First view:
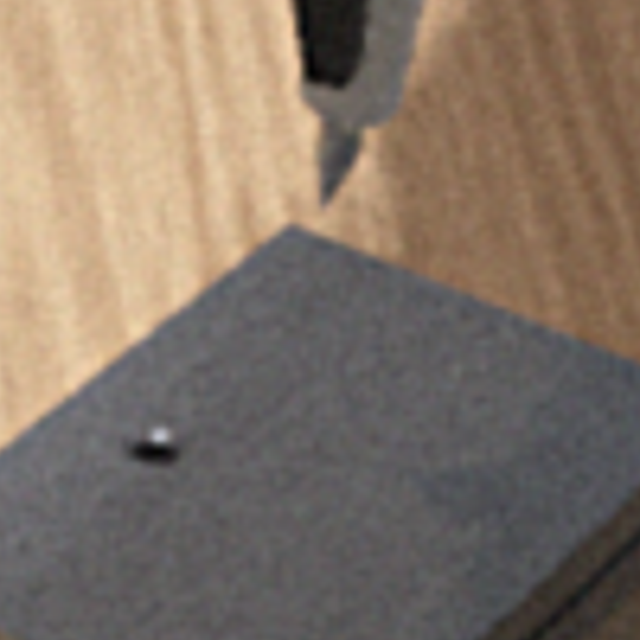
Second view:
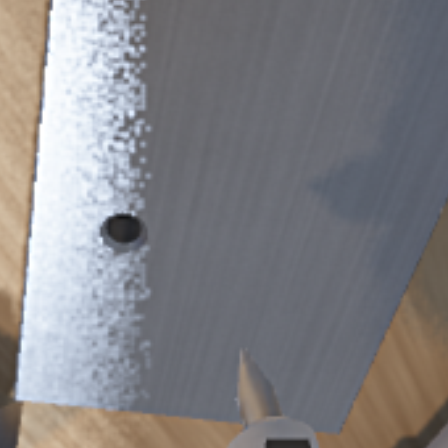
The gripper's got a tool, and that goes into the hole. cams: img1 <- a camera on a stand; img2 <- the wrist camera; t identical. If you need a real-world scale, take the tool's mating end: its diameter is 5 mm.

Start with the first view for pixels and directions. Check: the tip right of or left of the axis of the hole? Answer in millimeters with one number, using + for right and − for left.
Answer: 16.1

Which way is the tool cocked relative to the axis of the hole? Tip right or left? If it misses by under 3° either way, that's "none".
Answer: Left

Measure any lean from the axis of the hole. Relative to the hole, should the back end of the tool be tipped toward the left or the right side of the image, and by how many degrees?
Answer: Toward the left side, 5 degrees

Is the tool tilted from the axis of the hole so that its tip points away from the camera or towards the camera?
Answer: Away
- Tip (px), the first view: (323, 206)
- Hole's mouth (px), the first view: (154, 446)
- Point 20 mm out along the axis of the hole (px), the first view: (166, 292)
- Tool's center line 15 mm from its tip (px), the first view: (348, 95)
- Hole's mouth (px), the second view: (123, 233)
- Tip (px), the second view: (243, 349)
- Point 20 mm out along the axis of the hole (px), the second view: (125, 323)
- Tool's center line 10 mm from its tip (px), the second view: (260, 412)
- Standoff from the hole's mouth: 32.0 mm
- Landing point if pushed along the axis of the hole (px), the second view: (225, 199)
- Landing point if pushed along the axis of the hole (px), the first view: (299, 455)

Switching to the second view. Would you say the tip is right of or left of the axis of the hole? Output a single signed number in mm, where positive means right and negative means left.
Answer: 15.2

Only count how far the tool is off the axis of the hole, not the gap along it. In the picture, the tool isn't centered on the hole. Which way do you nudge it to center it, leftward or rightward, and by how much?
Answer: Leftward, 15.2 mm

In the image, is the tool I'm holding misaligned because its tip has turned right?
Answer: No

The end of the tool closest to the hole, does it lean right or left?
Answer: It leans left.

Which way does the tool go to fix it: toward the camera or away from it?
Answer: Away from the camera, 5.3 mm.
